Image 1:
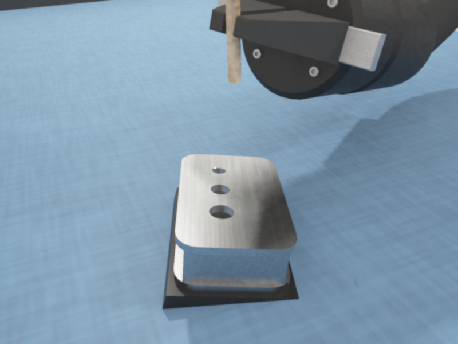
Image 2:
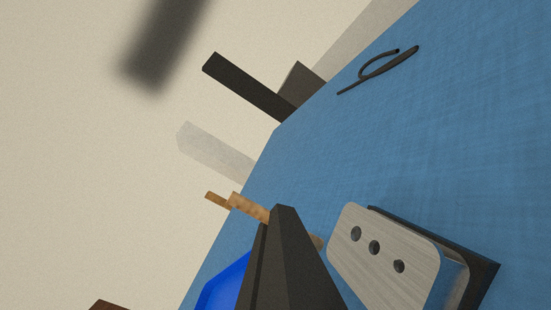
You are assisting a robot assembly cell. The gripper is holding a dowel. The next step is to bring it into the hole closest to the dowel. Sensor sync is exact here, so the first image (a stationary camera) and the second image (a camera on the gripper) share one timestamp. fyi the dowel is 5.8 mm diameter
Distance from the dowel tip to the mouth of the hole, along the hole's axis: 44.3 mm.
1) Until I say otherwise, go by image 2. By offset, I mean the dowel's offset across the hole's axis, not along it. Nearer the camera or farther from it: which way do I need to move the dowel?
Nearer the camera.

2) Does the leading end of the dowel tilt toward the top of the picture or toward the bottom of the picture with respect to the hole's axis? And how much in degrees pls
8° down

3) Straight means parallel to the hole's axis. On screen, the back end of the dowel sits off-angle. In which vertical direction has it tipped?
Up

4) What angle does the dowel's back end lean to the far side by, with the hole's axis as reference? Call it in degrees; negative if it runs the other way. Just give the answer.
2

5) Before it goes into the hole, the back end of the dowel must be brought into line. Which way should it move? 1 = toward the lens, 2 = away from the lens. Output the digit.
1
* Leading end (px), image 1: (234, 80)
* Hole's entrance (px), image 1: (218, 170)
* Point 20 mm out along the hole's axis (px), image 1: (222, 131)
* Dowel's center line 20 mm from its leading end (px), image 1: (233, 34)
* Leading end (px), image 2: (320, 245)
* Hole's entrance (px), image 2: (398, 265)
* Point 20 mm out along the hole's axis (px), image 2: (366, 254)
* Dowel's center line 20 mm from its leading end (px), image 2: (282, 225)
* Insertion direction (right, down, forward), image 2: [0.89, 0.39, 0.22]
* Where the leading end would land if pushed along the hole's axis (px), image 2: (394, 271)
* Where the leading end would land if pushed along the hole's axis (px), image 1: (226, 171)
